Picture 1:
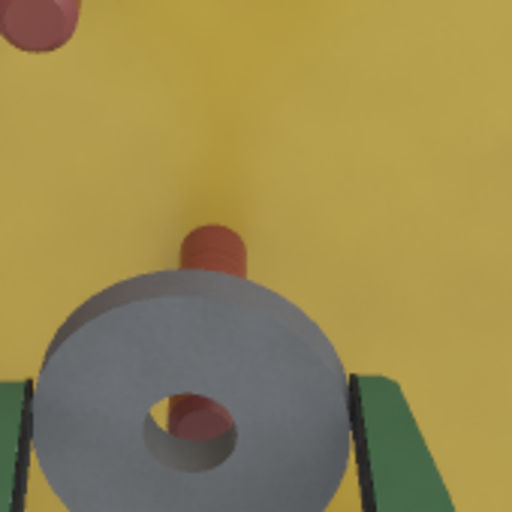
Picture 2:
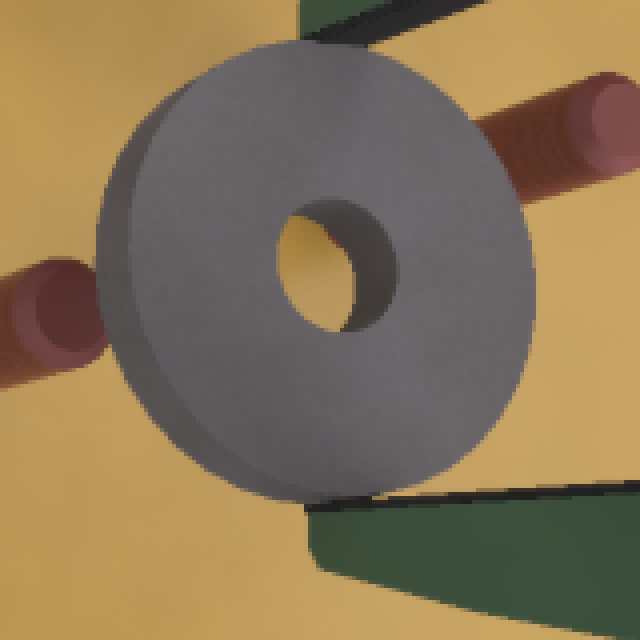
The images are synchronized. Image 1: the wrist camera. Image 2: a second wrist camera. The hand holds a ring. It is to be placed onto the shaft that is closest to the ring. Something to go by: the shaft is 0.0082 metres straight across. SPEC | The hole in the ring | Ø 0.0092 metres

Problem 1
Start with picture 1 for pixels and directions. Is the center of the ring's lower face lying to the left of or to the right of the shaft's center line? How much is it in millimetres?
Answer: left, 1.2 mm
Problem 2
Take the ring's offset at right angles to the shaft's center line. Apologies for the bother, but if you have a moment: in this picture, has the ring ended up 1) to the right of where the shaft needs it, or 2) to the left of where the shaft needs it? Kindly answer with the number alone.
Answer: 2
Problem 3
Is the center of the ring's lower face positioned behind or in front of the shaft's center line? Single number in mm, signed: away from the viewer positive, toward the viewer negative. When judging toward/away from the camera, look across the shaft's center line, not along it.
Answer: -11.6
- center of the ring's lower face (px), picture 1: (193, 402)
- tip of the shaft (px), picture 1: (204, 433)
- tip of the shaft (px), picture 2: (72, 310)
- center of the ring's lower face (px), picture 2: (296, 281)
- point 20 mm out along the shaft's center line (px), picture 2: (224, 259)
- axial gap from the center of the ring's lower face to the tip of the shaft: 10.3 mm
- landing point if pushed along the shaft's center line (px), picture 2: (215, 305)
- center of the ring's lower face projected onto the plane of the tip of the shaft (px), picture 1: (197, 340)
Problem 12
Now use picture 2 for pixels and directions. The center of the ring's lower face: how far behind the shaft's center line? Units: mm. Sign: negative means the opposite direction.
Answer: 11.3
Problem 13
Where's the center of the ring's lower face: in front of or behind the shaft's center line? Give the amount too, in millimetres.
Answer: behind, 11.3 mm
